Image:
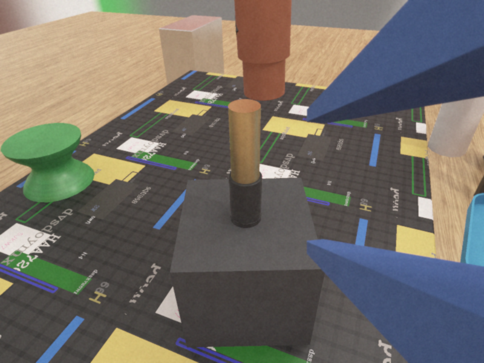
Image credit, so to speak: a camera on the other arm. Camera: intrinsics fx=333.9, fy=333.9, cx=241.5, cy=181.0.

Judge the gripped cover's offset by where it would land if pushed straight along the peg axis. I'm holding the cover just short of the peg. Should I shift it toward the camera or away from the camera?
I should shift it away from the camera.
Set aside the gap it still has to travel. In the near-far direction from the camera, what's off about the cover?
It's too near the camera.
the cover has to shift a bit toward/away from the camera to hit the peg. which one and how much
away, 3.4 mm
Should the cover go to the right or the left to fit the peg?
It should go to the left.
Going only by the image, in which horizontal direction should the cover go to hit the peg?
Leftward
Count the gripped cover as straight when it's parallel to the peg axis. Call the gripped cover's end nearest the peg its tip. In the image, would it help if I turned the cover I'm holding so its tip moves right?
No
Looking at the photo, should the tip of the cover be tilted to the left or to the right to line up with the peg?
To the left.
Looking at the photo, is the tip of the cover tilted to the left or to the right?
To the right.
